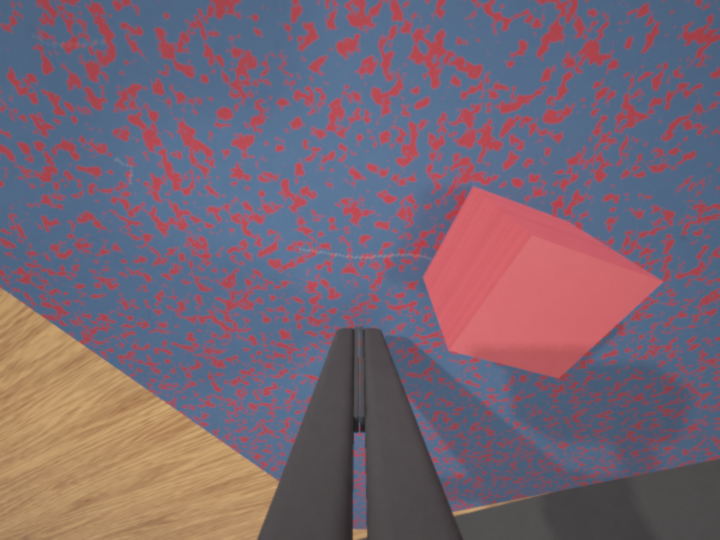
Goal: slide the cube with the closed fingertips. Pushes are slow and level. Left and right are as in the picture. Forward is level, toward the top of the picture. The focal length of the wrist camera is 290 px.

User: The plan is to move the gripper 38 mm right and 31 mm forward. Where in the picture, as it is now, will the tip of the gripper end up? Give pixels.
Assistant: [495, 251]

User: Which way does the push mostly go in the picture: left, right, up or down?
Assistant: right

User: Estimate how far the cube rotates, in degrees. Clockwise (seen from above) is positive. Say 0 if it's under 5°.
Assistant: 32

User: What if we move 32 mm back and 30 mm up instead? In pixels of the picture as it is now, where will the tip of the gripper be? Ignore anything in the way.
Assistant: [359, 481]

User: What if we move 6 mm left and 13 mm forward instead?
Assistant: [339, 303]

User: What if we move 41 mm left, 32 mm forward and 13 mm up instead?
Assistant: [183, 275]
